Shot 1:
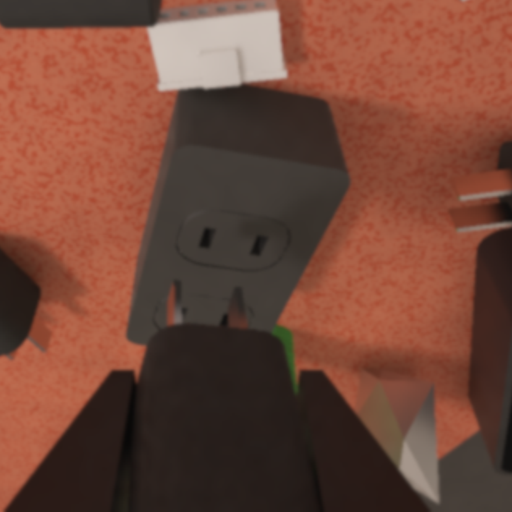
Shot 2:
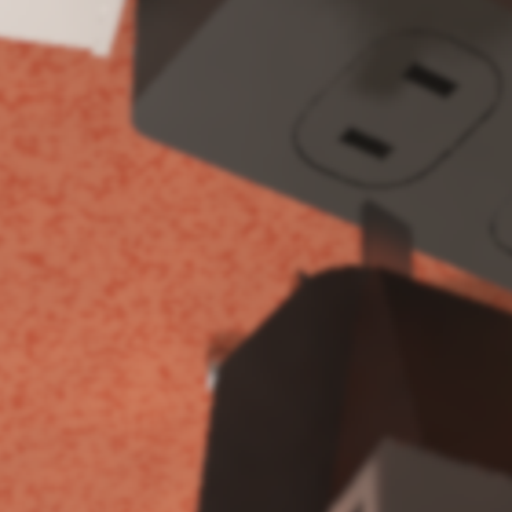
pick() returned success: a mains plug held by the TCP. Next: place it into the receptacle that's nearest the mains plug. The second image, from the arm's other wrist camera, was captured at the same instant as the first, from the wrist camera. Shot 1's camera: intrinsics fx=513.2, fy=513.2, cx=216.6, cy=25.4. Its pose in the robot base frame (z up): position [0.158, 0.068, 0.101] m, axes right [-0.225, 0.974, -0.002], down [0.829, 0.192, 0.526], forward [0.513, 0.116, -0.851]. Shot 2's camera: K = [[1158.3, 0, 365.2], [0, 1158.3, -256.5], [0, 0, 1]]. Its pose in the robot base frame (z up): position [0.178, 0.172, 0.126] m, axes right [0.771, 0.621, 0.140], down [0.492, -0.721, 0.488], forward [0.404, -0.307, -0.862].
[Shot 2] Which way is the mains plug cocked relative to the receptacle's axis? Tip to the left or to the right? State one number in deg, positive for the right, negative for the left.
6

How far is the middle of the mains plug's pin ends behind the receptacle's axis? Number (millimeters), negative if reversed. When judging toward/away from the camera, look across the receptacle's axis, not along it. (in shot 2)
2

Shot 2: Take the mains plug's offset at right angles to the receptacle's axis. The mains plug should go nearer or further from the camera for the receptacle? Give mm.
Nearer, 2 mm.

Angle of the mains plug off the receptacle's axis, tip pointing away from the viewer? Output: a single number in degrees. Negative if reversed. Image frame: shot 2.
10

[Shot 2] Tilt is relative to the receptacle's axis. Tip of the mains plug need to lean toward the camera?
Yes

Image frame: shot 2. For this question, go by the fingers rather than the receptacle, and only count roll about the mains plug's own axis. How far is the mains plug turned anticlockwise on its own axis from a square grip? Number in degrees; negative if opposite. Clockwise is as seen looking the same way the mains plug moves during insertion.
-13

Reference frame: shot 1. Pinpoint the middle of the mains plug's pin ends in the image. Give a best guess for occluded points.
(204,293)

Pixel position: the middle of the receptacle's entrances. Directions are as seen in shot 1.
(233,242)

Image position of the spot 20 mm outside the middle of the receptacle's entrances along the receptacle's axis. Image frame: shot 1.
(235,328)

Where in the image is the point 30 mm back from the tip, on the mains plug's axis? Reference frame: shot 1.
(216,460)

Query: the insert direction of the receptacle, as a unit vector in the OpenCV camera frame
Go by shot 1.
[0.00, -0.53, 0.85]

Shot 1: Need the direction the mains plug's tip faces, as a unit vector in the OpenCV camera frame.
[-0.09, -0.35, 0.93]

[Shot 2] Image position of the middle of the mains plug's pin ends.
(350,248)

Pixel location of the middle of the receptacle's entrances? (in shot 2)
(398,112)

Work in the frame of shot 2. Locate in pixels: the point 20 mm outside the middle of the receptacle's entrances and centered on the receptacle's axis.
(427,250)

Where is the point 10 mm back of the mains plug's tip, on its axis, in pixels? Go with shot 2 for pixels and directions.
(350,319)

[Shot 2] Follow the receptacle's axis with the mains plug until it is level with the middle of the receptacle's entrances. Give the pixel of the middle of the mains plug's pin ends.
(334,137)

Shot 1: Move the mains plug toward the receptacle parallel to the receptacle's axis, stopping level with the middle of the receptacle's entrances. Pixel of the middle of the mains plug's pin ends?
(206,225)
